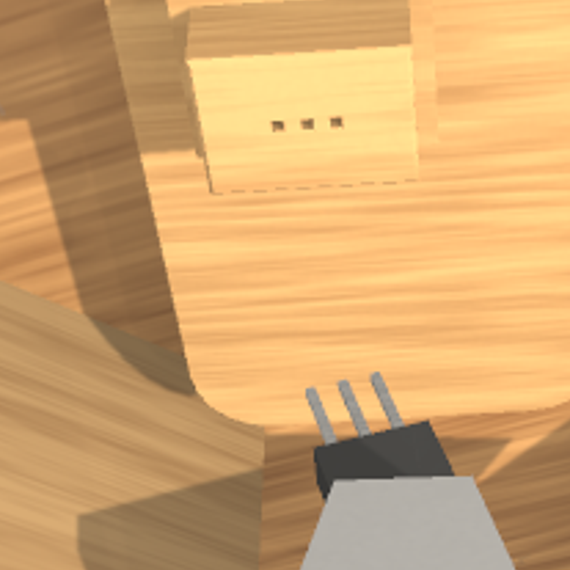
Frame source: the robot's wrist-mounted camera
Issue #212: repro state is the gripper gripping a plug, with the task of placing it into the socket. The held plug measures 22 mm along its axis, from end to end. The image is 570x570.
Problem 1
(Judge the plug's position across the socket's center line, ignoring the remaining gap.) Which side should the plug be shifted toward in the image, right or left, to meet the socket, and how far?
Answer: Left, 3.1 mm

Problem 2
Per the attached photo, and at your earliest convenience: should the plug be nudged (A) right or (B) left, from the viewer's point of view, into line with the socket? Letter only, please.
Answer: B

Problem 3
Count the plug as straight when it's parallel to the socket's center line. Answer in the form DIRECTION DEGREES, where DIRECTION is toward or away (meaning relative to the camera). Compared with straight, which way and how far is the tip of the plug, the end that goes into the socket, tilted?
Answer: away 5

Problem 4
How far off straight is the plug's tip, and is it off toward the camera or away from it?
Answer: 5°, away from the camera

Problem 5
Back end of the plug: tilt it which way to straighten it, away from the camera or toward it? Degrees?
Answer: Away from the camera, 5°

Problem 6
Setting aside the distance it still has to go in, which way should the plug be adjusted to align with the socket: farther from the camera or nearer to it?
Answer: Nearer

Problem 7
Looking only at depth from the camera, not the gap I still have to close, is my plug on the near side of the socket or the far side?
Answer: It's on the far side.

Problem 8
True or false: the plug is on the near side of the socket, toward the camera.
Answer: False

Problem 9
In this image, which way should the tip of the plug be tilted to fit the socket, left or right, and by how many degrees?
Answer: Right, 16 degrees

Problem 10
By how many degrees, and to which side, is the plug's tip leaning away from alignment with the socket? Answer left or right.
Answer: 16 degrees, left

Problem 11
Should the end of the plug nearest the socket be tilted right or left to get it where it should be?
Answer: right
